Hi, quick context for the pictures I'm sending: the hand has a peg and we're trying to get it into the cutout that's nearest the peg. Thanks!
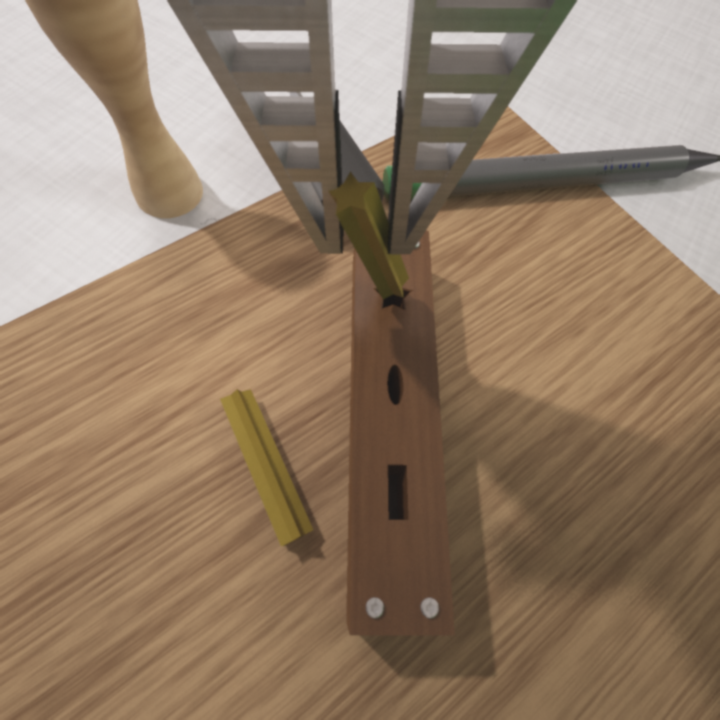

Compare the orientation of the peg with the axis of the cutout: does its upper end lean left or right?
Left
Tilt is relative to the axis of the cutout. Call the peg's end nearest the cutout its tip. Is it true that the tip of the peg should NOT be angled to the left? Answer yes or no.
no
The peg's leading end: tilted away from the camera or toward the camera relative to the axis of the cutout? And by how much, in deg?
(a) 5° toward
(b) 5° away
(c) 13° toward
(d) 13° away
d
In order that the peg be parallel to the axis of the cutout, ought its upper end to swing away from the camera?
Yes
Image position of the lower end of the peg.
[392, 285]
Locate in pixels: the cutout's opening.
[393, 295]
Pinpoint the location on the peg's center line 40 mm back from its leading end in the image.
[356, 205]
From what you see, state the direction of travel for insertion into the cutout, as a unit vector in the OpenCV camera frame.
[-0.07, 0.39, 0.92]
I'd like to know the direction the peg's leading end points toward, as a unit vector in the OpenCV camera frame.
[0.25, 0.24, 0.94]
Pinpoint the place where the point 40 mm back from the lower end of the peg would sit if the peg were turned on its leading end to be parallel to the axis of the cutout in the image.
[419, 179]
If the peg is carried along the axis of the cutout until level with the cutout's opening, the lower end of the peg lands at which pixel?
[390, 294]
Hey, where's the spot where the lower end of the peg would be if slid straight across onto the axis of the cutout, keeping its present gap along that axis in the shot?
[395, 285]
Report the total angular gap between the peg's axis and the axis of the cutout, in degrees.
20°
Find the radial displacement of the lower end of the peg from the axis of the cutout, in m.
0.001 m
